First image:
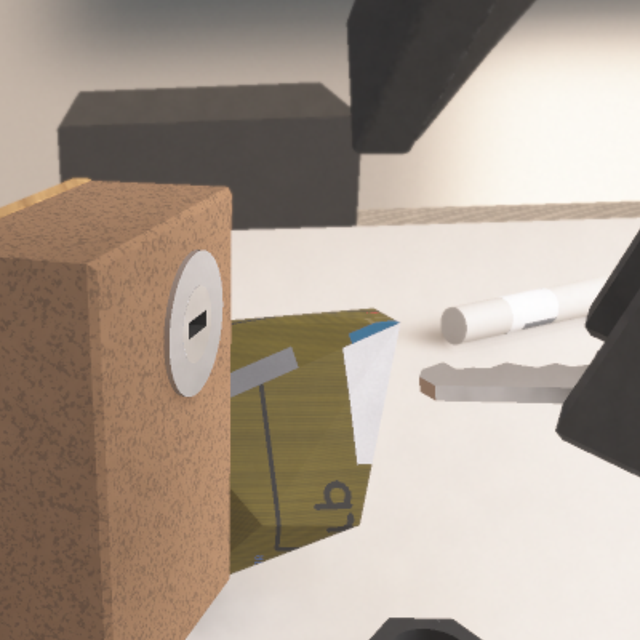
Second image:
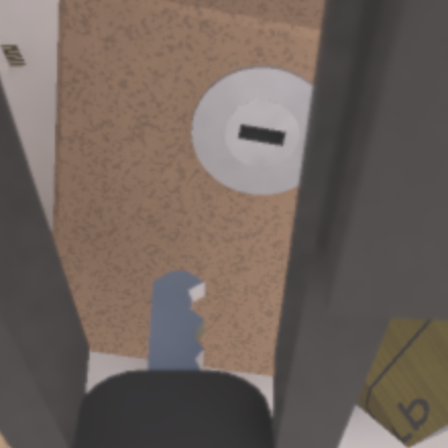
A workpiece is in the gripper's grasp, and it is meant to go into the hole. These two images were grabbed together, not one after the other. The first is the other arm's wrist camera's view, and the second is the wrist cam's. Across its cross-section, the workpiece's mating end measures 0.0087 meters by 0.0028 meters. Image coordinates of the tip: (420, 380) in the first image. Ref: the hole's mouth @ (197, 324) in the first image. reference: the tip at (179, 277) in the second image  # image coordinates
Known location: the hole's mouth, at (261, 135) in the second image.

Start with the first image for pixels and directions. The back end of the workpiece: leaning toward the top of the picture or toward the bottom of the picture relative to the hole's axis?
Up

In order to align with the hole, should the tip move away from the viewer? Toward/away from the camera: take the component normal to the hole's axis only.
Yes

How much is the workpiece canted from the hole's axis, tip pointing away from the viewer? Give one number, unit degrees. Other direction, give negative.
0

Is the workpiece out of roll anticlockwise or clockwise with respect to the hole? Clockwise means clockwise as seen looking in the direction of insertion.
Anticlockwise

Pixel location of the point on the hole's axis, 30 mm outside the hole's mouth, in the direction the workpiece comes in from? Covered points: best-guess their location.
(354, 340)

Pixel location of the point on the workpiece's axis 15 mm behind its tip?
(518, 381)

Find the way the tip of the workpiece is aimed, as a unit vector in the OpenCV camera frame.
[-0.90, -0.05, 0.43]

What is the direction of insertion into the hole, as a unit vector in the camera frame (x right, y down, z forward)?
[-0.90, -0.15, 0.41]

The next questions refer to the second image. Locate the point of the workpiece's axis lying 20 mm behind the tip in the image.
(177, 354)

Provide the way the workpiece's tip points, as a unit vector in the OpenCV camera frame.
[-0.03, -0.73, 0.69]

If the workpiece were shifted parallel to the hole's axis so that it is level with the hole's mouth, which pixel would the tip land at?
(192, 128)

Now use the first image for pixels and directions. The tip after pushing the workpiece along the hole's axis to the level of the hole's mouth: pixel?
(169, 352)

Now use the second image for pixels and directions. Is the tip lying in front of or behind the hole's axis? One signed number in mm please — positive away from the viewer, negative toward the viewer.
-1

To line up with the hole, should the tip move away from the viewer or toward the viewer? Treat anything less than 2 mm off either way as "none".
none
